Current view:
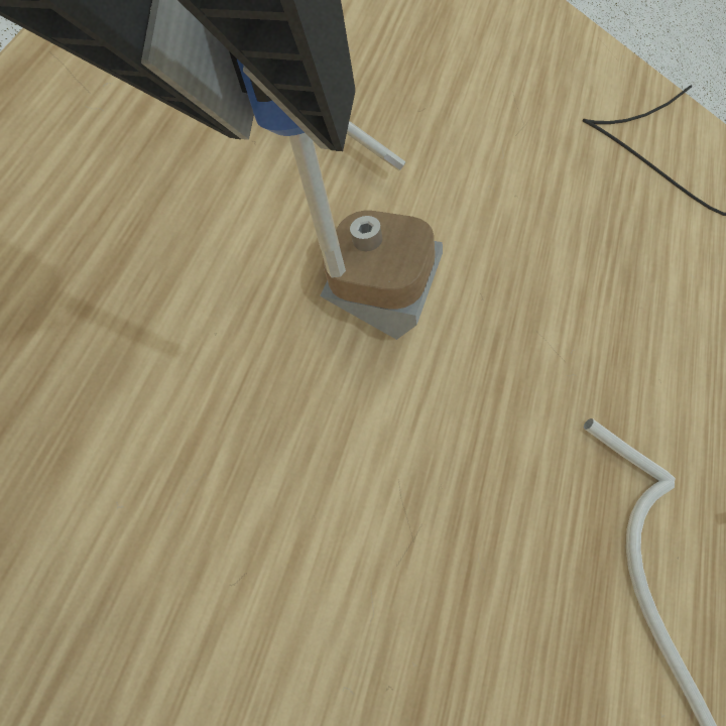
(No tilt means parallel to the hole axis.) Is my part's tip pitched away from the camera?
No.
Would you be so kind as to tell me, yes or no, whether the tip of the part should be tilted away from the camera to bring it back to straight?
Yes
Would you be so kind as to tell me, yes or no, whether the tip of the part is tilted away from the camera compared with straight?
No
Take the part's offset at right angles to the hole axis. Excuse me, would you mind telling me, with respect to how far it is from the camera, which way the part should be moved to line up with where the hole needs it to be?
Farther from the camera
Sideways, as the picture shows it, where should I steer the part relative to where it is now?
Further right
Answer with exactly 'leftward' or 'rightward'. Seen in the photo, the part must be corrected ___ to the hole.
rightward
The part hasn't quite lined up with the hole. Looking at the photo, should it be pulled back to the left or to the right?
It should be pulled back to the right.
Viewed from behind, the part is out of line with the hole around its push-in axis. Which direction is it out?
Clockwise
